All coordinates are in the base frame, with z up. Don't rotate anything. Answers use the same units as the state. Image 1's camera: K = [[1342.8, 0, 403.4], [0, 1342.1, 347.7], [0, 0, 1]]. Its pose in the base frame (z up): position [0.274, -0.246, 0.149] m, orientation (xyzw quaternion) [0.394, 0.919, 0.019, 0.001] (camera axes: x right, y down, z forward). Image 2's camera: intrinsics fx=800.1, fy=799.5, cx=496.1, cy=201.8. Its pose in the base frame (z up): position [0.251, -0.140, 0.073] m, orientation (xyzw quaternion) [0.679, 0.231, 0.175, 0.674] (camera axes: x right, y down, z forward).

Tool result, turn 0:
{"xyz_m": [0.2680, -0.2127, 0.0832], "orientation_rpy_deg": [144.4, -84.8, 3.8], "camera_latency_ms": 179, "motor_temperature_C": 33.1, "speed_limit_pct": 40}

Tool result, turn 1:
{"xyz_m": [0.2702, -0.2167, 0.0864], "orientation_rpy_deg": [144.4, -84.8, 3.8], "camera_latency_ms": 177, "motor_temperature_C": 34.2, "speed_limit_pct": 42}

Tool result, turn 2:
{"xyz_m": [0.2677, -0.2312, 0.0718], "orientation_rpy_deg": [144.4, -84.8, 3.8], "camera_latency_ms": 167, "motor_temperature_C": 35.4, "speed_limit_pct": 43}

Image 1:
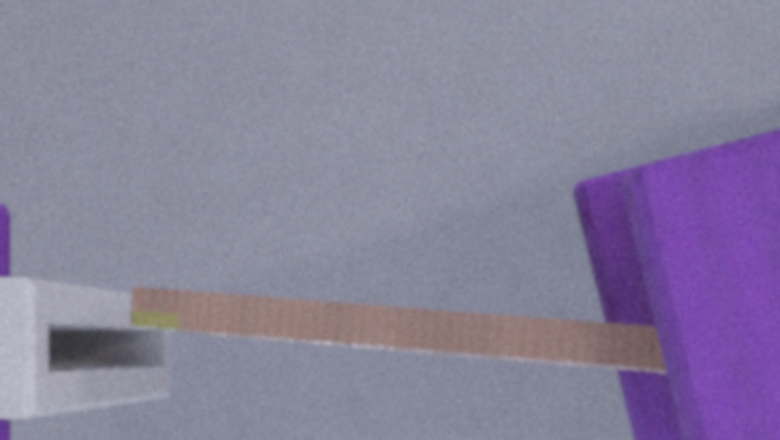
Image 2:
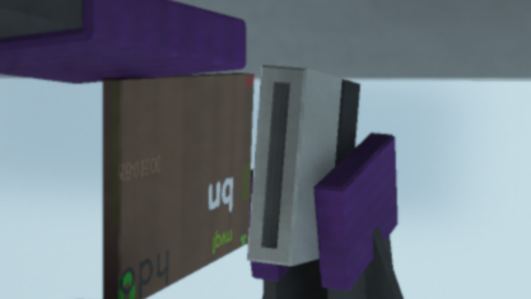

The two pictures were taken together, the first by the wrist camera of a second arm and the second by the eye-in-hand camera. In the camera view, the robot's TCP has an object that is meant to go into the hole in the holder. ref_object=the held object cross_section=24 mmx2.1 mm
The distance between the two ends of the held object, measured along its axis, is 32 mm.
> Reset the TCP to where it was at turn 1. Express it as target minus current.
[0.0025, 0.0145, 0.0146]

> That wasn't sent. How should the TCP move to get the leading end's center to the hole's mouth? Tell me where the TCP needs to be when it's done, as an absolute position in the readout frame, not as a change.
[0.2730, -0.2339, 0.0721]
